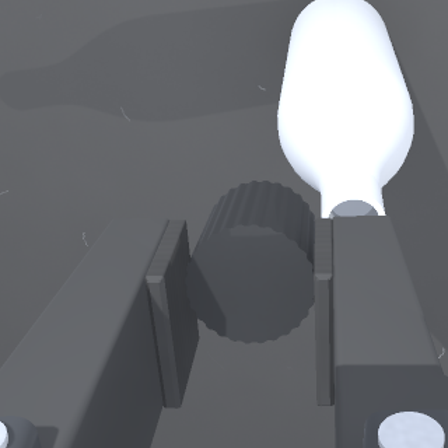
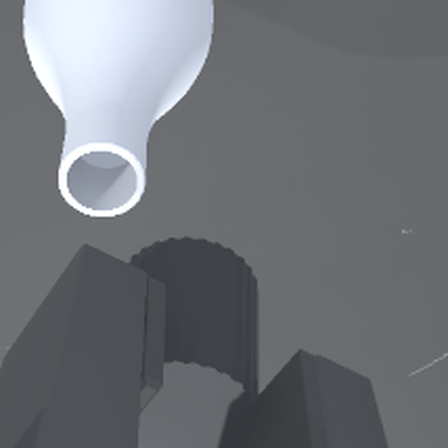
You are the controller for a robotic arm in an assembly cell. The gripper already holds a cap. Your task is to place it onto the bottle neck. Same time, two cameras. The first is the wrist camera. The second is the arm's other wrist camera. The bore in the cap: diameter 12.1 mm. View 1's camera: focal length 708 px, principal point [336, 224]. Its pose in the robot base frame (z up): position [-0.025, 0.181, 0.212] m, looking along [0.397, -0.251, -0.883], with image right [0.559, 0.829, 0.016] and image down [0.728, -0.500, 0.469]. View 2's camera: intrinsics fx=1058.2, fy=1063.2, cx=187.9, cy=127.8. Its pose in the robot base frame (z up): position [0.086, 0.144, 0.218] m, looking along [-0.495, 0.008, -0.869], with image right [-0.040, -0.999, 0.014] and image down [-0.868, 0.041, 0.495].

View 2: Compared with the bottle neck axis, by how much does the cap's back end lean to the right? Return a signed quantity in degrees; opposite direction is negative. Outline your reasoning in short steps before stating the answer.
Leading end at [188, 289]
10 mm back along its center line: [183, 356]
If it were straight, that would be at [190, 348]
The difference has a component of 6.0 px to the left
At about 9.4 px/mm, that's 6.0 / 9.4 = 0.6 mm
Its back end leans asin(0.6 / 10) = 3° that way, so its leading end points to the right
So: -3
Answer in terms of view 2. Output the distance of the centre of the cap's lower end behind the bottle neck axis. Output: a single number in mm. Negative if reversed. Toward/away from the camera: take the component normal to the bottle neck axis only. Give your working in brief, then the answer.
View 2: leading end at [188, 289], bottle neck at [101, 181]
View 1: leading end at [262, 233], bottle neck at [353, 223]
Let g be the gap along the axis, d the offset away from view 2's camera, and s the offset to the right in view 2
s ≈ 10.5 mm
In view 2 it looks 11.2 mm out along the axis: 0.54 g + 0.84 d - 0.07 s = 11.2
In view 1 it looks 0.3 mm out along the axis: 0.47 g - 0.81 d + 0.36 s = 0.3
Solving: g = 8.1 mm, d = 9.0 mm
So: 9.0
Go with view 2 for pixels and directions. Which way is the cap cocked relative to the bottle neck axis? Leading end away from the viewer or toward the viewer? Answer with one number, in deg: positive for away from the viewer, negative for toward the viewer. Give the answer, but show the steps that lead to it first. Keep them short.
If it were straight, the cap would be seen about 38° from end-on
It's seen about 45° from end-on
Its back end leans 45 - 38 = 7° away from the viewer, so its leading end points toward the viewer
So: -7
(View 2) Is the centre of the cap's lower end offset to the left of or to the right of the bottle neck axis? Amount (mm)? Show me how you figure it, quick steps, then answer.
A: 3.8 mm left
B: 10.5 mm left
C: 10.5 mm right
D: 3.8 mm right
Leading end at [188, 289], bottle neck at [101, 181]
Gap along the axis ≈ 8.1 mm
Pushed straight on, it lands at [187, 247]
Its miss has a component of 88.3 px to the right
Scale that way ≈ 8.44 px/mm
Offset = 88.3 / 8.44 = 10.5 mm
So: C
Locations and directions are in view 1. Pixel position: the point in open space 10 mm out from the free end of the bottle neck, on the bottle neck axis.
[356, 255]
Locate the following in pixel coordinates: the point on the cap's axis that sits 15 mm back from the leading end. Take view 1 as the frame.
[252, 276]
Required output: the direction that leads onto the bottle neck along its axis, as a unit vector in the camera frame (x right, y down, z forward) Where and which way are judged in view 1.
[-0.02, -0.47, 0.88]
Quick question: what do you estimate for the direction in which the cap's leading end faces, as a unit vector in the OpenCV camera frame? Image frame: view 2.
[0.06, -0.59, 0.81]
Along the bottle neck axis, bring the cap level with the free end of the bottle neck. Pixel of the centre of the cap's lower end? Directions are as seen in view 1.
[266, 207]
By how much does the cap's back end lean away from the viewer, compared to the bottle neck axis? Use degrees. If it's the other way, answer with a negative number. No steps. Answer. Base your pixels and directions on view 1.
-8
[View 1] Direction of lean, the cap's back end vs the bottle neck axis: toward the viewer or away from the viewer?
Toward
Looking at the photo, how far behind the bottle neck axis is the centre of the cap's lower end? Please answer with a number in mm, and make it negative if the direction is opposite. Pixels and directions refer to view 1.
-2.2
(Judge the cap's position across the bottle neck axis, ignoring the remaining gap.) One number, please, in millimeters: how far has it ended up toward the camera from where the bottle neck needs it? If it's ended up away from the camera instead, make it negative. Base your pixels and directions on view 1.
+2.2 mm
